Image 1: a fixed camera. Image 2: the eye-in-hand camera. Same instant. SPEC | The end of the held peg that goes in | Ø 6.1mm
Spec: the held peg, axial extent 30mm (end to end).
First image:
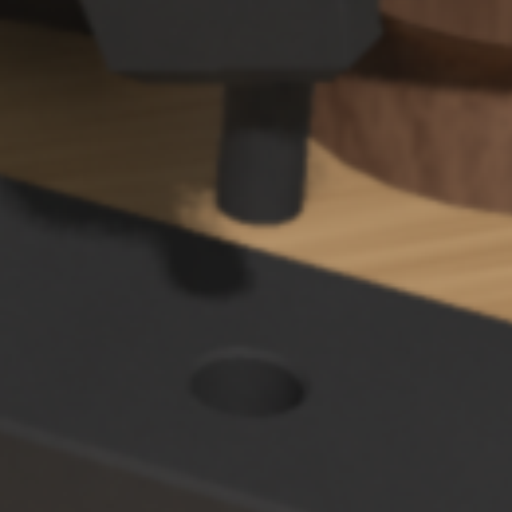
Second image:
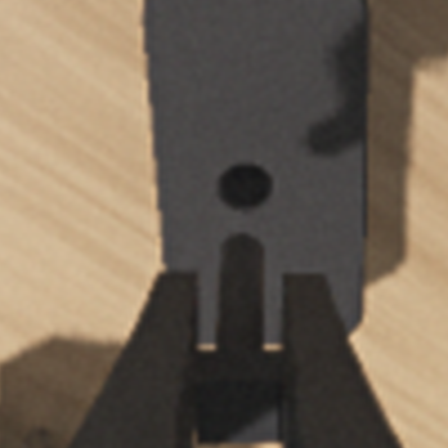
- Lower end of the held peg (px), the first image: [258, 203]
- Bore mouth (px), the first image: [247, 381]
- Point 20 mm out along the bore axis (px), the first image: [269, 132]
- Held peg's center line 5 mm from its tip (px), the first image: [264, 139]
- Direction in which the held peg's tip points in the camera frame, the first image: [-0.03, 0.87, 0.50]
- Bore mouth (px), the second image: [246, 187]
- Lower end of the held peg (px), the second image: [241, 251]
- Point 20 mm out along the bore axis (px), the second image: [245, 277]
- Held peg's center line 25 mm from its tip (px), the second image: [238, 385]
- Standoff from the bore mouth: 14.7 mm
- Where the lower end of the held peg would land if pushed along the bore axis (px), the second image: [243, 187]
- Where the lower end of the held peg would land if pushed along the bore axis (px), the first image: [242, 385]
